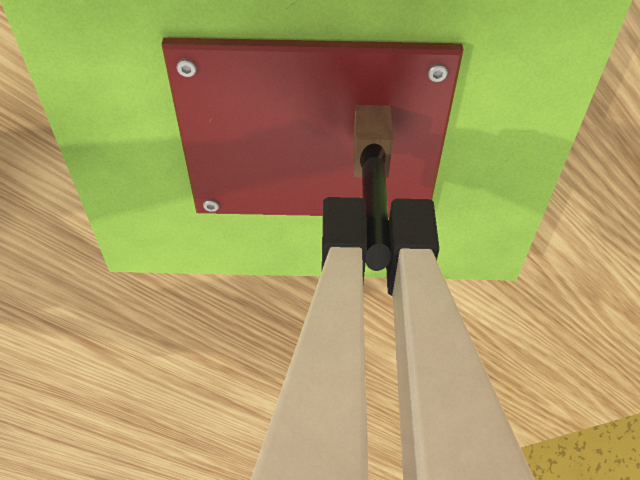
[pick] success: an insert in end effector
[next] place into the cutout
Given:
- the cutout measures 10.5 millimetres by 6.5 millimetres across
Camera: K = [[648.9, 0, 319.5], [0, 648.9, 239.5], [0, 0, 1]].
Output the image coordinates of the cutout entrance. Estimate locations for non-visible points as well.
[372, 159]
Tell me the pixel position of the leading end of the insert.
[373, 171]
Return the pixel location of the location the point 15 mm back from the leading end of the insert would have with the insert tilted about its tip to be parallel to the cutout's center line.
[375, 215]
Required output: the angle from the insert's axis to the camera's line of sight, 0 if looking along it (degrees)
44.3
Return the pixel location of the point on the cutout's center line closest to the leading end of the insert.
[373, 165]
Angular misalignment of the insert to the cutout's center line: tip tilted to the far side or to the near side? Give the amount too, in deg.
0.3° to the far side
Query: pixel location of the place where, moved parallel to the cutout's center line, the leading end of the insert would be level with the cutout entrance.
[373, 165]
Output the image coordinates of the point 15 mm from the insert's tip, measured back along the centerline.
[375, 215]
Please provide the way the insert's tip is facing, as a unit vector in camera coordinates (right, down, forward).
[0.02, -0.77, 0.64]
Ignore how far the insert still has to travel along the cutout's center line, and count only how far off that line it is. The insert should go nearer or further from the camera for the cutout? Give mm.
Nearer, 2.1 mm.
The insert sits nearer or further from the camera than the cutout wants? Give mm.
Further, 2.1 mm.
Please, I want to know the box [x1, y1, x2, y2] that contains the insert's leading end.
[361, 157, 385, 184]
